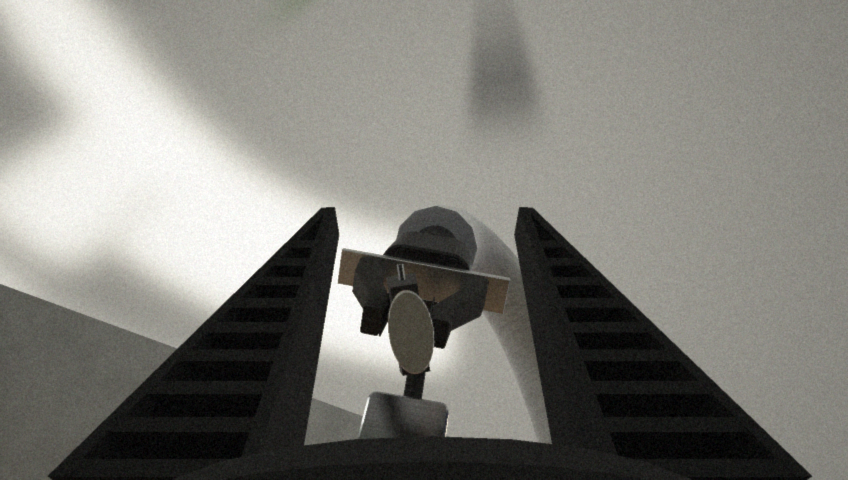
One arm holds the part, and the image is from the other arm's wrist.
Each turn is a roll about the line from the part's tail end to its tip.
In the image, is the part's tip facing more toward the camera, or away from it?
Toward

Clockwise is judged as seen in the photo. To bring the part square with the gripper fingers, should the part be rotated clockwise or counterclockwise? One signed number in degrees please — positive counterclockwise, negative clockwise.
-19
